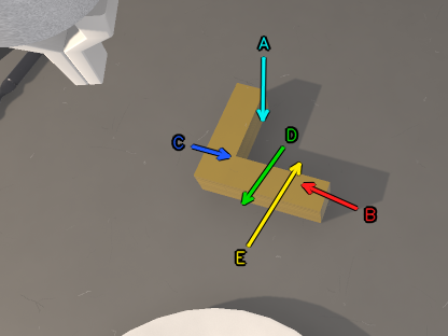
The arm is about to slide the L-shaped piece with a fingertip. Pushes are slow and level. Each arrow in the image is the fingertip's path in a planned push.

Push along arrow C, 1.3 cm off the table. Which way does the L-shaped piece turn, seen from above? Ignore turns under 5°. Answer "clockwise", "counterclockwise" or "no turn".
no turn
